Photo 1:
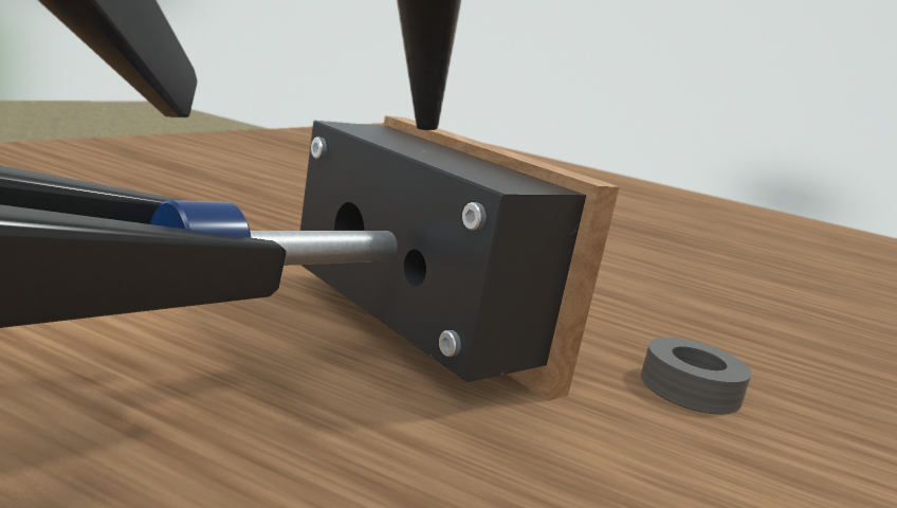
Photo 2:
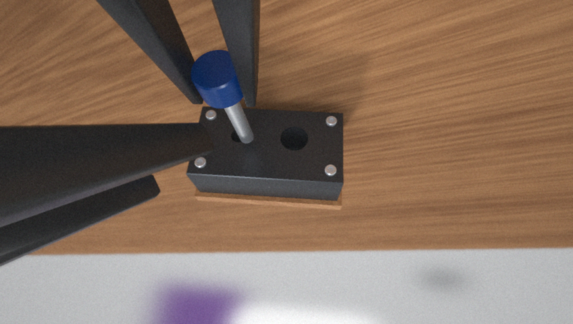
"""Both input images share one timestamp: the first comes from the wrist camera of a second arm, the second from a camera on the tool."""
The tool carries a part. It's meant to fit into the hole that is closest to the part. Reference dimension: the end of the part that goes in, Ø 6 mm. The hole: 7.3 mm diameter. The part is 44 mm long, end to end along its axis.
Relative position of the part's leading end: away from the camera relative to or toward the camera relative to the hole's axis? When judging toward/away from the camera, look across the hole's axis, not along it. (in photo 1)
Away

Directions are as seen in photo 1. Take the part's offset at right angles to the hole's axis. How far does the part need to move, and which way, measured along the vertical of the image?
4.5 mm toward the bottom

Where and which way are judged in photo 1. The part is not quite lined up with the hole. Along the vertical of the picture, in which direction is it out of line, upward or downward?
Upward

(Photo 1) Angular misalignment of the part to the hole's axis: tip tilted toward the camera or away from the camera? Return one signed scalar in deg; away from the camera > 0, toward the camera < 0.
5
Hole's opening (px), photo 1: (414, 267)
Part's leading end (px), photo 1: (388, 246)
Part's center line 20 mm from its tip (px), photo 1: (302, 247)
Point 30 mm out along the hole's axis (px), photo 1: (274, 278)
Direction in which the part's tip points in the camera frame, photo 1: [0.71, -0.02, 0.71]
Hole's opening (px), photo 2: (239, 135)
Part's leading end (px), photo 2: (247, 137)
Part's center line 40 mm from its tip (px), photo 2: (218, 77)
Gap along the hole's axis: 3.7 mm
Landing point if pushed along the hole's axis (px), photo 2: (248, 141)
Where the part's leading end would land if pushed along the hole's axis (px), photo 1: (403, 245)

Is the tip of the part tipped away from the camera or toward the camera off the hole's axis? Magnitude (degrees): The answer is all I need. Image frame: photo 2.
Away, 1 degree
